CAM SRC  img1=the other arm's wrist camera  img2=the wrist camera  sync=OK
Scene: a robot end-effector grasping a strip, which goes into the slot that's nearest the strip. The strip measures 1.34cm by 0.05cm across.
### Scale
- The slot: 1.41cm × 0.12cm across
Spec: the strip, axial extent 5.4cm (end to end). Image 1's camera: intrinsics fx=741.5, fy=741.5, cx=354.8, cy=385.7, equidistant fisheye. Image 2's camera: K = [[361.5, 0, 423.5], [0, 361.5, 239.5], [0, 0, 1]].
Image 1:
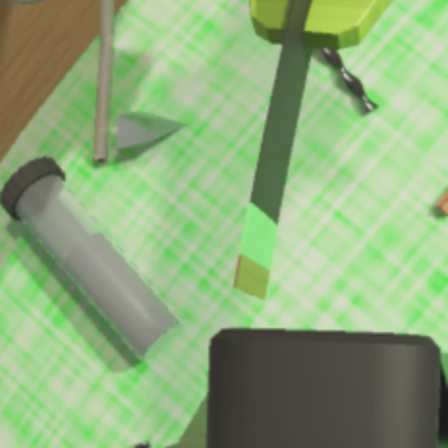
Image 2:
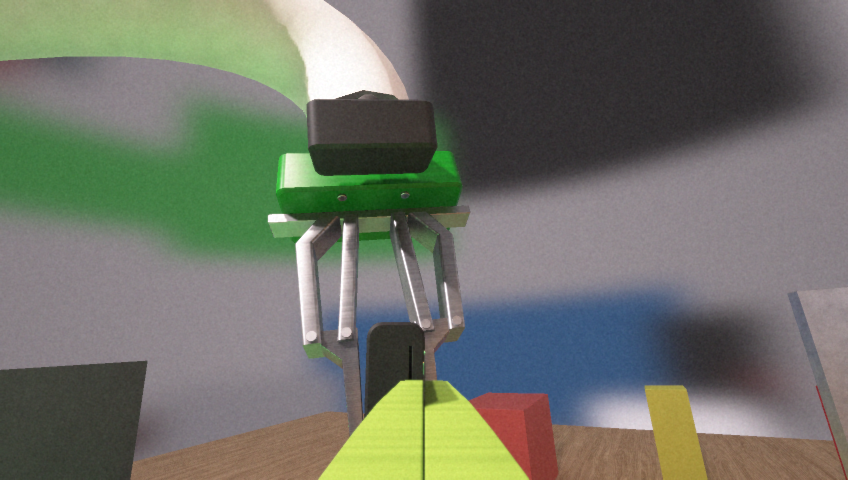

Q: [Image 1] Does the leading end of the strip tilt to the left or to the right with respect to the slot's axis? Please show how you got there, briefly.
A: Leading end at (249, 294)
30 mm back along its center line: (294, 67)
If it were straight, that would be at (264, 66)
The difference has a component of 30.0 px to the right
At about 7.77 px/mm, that's 30.0 / 7.77 = 3.9 mm
Its rear end leans asin(3.9 / 30) = 7° that way, so its leading end points to the left
Answer: Left

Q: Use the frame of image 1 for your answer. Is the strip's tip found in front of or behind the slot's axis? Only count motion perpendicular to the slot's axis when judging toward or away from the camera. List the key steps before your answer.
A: Leading end at (249, 294), slot at (286, 335)
Gap along the axis ≈ 4.9 mm
Pushed straight in, it lands at (248, 334)
Its miss has a component of 0.7 px away from the viewer
Scale that way ≈ 0.31 px/mm
Offset = 0.7 / 0.31 = 2.3 mm
Answer: Behind

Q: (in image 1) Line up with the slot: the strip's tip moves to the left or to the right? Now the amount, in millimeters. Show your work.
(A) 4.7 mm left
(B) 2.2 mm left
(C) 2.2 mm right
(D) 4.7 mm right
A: Leading end at (249, 294), slot at (286, 335)
Gap along the axis ≈ 4.9 mm
Pushed straight in, it lands at (248, 334)
Its miss has a component of 38.8 px to the left
Scale that way ≈ 8.24 px/mm
Offset = 38.8 / 8.24 = 4.7 mm
Answer: D

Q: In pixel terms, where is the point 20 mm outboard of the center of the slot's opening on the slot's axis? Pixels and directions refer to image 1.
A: (294, 172)

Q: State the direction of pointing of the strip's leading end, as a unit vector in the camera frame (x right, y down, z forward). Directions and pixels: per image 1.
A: [-0.17, 0.98, 0.03]

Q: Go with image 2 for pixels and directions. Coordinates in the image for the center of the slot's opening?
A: (410, 363)

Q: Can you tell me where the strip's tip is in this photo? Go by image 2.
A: (424, 367)

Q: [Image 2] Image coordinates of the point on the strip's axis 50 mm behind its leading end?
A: (424, 393)

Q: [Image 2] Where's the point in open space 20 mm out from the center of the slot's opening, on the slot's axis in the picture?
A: (415, 370)

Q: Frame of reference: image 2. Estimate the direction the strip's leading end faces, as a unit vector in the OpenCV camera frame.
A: [0.00, 0.21, 0.98]

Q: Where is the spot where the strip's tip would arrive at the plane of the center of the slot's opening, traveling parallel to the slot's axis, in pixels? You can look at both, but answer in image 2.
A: (422, 366)

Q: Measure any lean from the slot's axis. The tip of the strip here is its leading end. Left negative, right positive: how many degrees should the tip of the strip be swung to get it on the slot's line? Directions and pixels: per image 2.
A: -7°

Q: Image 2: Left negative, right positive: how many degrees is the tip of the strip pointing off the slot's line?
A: 7°
